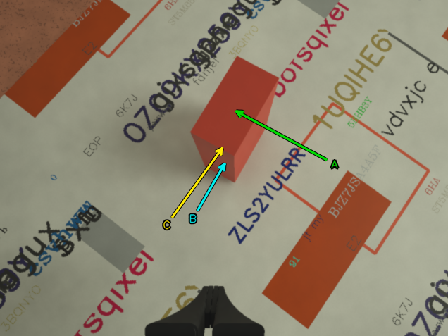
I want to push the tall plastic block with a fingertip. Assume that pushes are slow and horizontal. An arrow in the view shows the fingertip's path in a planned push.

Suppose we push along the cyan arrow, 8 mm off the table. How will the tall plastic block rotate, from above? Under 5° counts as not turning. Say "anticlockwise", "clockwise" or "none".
none

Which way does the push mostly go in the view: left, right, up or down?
up

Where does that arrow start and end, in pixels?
From (197, 210) to (224, 164)
